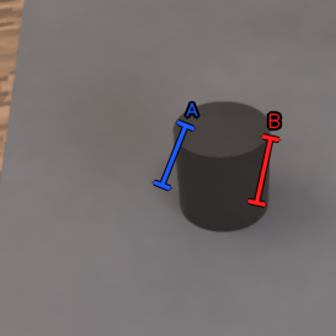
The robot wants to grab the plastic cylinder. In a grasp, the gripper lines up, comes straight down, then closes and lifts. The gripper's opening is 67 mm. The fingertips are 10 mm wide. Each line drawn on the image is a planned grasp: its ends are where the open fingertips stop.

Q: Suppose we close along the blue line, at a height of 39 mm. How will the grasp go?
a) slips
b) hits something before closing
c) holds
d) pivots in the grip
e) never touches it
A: a
